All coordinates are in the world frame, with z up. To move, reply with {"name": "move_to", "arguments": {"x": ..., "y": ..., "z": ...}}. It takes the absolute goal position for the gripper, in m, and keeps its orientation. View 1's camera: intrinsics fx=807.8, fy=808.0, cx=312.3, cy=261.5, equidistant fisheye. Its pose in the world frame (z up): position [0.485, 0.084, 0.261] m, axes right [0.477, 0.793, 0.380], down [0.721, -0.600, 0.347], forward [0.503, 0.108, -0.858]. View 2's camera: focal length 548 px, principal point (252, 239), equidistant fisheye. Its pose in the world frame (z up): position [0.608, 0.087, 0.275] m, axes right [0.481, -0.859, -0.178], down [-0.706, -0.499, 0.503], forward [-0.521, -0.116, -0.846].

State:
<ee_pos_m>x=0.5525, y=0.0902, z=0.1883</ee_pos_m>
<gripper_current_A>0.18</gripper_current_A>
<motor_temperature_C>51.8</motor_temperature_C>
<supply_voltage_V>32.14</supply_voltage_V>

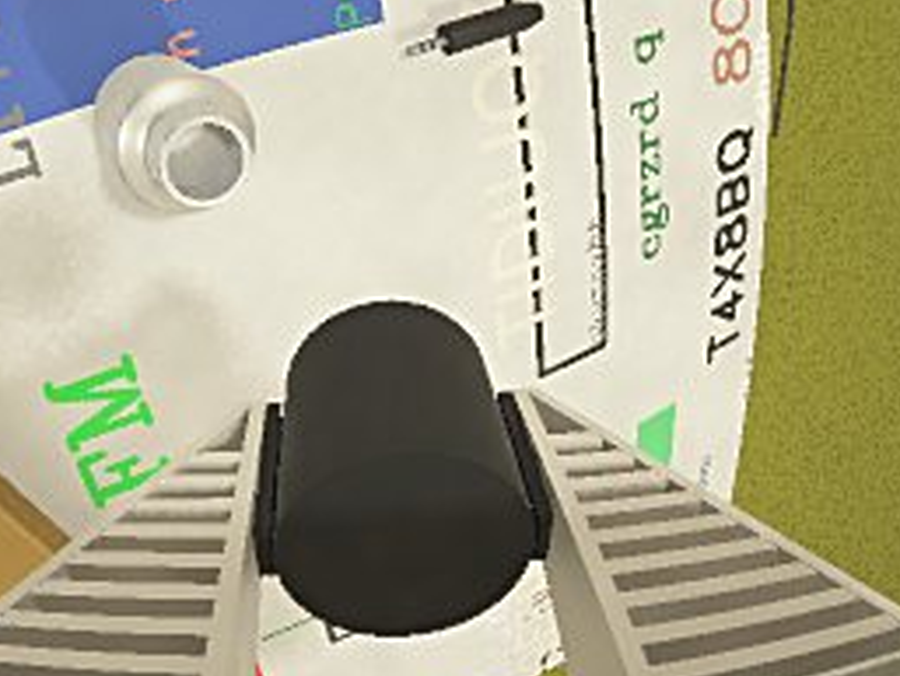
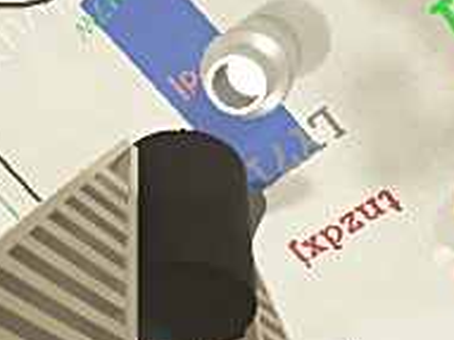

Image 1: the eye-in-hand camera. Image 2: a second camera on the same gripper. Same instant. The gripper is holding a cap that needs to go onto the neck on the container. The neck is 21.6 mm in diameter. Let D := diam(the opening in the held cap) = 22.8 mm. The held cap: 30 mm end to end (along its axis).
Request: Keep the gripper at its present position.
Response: {"name": "move_to", "arguments": {"x": 0.5525, "y": 0.0902, "z": 0.1883}}
